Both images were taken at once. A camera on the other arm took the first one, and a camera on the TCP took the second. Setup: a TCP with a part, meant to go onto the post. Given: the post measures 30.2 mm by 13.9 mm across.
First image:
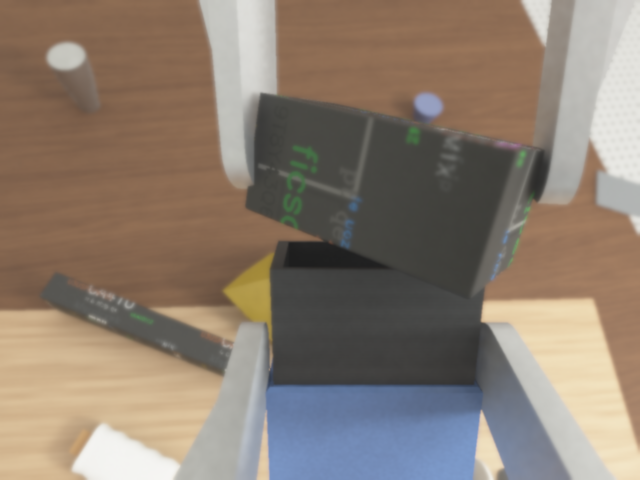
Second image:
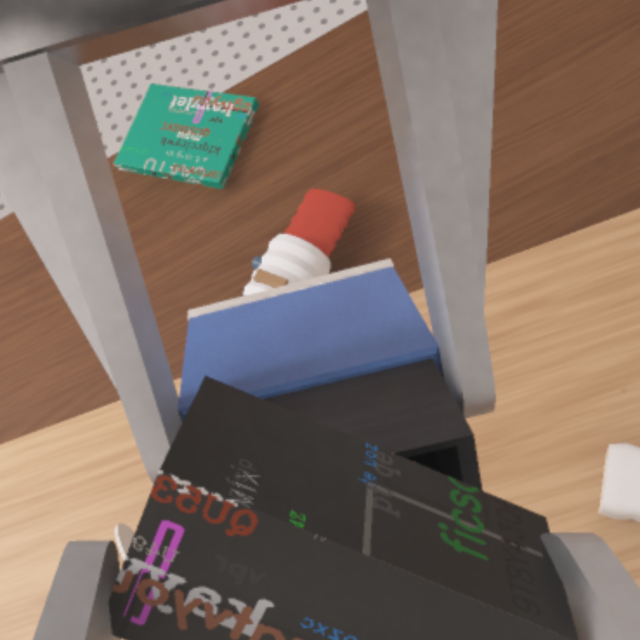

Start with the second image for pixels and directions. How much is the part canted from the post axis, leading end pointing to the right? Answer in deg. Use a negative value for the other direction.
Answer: 11
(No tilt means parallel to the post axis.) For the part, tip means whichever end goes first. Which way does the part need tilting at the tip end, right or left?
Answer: Left
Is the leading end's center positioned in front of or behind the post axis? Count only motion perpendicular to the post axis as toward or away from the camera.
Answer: in front
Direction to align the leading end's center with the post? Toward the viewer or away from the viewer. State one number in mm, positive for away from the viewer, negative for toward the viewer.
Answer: 3.7
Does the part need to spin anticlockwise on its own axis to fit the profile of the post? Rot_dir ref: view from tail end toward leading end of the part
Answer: yes
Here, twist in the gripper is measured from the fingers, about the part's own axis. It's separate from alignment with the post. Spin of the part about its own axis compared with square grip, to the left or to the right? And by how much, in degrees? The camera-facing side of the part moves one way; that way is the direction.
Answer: right, 21 degrees
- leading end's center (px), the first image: [374, 237]
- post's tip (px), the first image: [372, 253]
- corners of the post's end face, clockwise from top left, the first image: [278, 240], [459, 240], [487, 269], [269, 269]
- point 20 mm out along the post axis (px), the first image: [377, 118]
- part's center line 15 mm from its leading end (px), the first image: [399, 131]
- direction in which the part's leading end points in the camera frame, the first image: [-0.18, 0.93, 0.32]
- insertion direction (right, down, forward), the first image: [0.00, 0.95, 0.30]
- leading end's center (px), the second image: [338, 515]
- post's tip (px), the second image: [338, 524]
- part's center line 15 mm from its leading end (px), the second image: [325, 622]
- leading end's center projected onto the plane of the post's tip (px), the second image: [333, 494]
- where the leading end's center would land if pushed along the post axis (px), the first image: [373, 261]
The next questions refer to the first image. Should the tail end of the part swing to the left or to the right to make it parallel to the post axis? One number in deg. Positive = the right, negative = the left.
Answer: -11
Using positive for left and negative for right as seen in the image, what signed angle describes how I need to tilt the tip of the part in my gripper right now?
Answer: -11°
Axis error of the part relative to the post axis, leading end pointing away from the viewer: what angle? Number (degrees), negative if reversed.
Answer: 1
